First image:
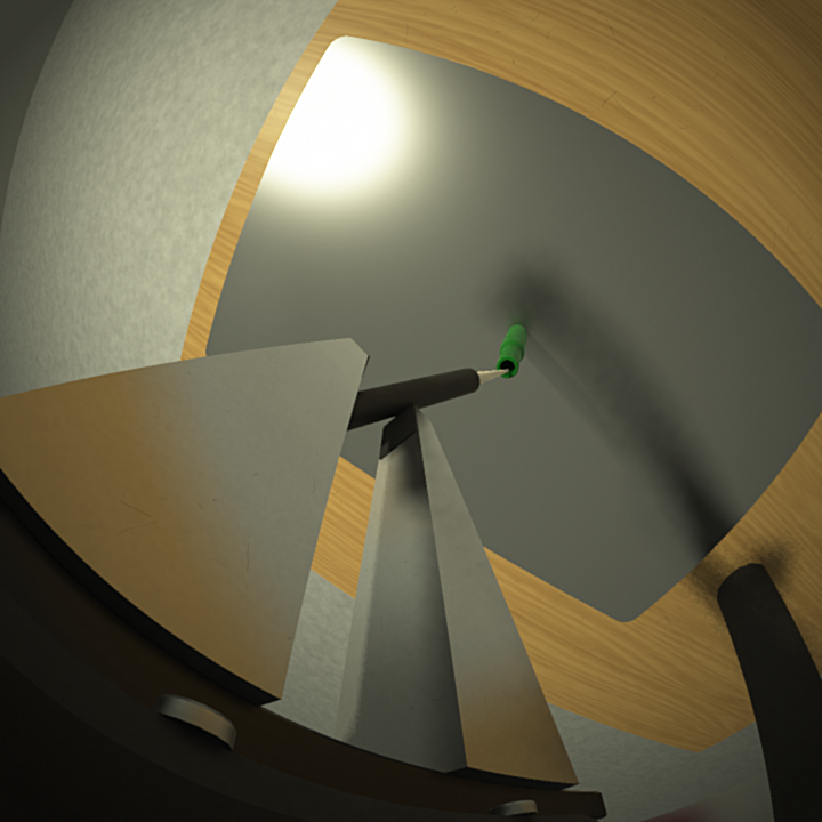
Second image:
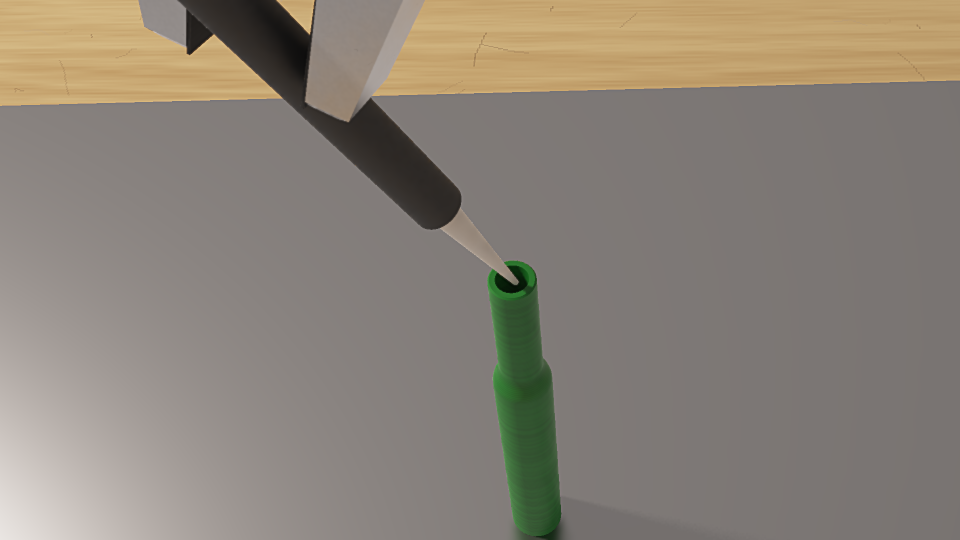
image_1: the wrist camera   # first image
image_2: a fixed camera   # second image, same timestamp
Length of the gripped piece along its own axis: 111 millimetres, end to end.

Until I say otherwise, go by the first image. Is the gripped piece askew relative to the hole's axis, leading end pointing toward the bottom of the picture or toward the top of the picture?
down

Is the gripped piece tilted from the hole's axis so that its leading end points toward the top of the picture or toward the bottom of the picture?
down

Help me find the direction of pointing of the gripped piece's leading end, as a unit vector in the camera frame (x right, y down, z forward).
[0.65, -0.20, 0.73]

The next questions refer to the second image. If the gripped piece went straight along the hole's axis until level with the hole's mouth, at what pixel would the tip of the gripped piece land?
[516, 283]

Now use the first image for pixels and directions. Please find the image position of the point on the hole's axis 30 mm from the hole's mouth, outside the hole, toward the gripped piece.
[502, 382]

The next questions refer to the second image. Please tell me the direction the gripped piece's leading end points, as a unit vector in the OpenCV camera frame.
[0.46, 0.43, 0.77]

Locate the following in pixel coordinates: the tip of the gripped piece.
[515, 282]

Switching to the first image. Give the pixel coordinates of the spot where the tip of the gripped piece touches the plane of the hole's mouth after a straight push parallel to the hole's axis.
[507, 370]

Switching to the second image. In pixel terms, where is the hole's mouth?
[511, 279]

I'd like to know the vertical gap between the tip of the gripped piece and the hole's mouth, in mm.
0.4

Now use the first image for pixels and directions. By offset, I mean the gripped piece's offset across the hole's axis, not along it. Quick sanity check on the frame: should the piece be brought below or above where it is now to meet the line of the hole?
Above

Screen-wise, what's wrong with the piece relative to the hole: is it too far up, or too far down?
It's too far down on the screen.

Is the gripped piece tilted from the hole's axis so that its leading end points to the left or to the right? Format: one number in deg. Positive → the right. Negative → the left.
+23.3

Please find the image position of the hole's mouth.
[507, 367]

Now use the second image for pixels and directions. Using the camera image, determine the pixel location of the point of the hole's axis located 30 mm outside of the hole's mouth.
[502, 193]

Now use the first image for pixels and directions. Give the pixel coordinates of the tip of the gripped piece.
[507, 370]

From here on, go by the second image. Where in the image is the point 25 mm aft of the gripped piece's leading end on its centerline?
[464, 231]

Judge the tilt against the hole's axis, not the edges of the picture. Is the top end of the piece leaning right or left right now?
Left

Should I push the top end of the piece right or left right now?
Right
